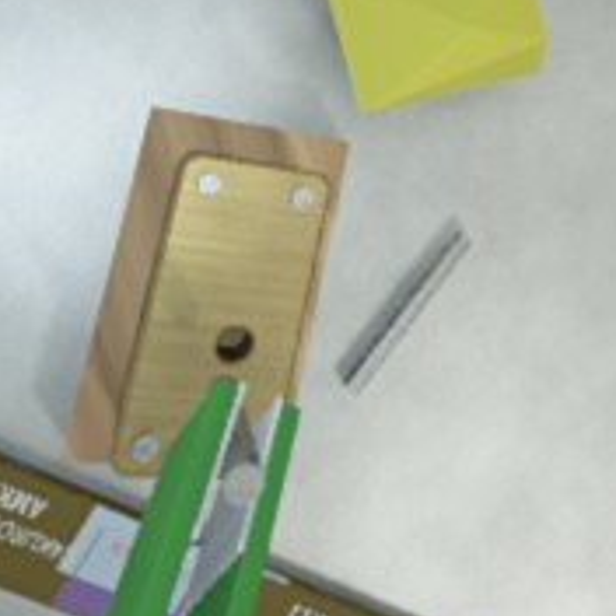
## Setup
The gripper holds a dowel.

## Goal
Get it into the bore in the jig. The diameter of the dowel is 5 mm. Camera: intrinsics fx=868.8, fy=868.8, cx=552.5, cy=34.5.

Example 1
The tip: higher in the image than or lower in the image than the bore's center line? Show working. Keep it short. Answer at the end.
Tip at (222, 388), bore at (235, 345)
Gap along the axis ≈ 10.9 mm
Pushed straight in, it lands at (218, 373)
Its miss has a component of 26.4 px toward the bottom of the picture
Scale that way ≈ 5.59 px/mm
Offset = 26.4 / 5.59 = 4.7 mm
Answer: Lower
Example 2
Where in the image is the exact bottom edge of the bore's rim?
(234, 362)
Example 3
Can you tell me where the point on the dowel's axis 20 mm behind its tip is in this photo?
(230, 423)
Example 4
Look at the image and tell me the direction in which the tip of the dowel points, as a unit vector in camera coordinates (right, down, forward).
[-0.41, 0.10, 0.91]
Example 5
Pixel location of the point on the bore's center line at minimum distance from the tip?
(240, 358)
